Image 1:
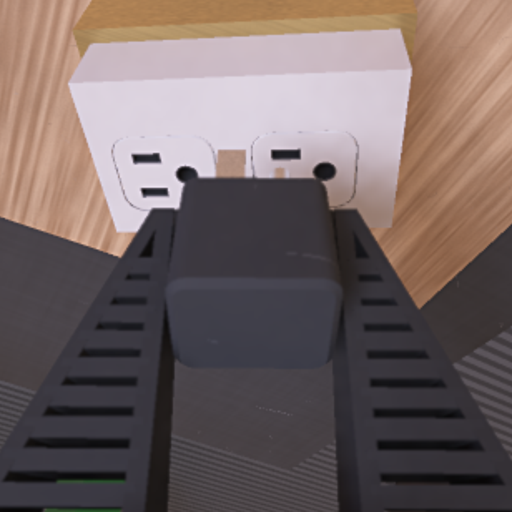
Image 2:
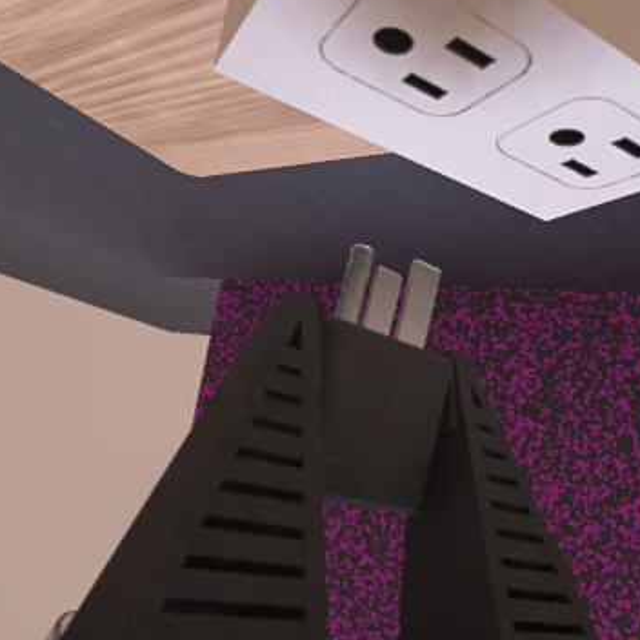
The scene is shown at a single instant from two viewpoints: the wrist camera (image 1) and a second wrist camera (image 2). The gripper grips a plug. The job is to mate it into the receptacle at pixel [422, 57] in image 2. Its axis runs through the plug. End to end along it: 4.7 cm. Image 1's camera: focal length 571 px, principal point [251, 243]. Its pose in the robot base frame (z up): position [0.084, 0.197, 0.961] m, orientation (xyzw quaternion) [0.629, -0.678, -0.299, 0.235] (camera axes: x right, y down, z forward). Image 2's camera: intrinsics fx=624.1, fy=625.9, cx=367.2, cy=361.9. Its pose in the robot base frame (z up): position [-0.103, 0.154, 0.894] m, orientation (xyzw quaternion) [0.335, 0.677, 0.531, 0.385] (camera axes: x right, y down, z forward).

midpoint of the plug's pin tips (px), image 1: [254, 174]
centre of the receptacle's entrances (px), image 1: [304, 172]
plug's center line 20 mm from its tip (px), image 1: [254, 229]
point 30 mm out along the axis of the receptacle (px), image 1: [305, 244]
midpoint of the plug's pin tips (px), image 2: [387, 259]
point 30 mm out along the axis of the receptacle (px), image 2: [393, 227]
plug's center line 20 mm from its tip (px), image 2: [363, 356]
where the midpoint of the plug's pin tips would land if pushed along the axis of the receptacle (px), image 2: [409, 130]
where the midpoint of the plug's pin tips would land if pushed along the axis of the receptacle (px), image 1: [260, 111]
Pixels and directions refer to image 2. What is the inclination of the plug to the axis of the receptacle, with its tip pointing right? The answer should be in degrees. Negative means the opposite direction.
4
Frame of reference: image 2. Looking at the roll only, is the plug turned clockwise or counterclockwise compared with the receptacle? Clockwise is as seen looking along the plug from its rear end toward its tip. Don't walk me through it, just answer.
clockwise
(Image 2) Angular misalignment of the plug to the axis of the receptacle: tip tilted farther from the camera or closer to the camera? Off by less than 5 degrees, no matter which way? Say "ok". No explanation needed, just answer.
ok
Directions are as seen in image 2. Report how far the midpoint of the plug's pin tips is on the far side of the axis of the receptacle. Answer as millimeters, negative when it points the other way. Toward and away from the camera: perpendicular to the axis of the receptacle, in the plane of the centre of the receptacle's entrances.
23.9
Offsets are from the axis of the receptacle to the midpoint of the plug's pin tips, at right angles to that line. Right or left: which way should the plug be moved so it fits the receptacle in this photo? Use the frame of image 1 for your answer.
right
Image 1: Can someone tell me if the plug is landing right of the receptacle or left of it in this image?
It's landing left of it.
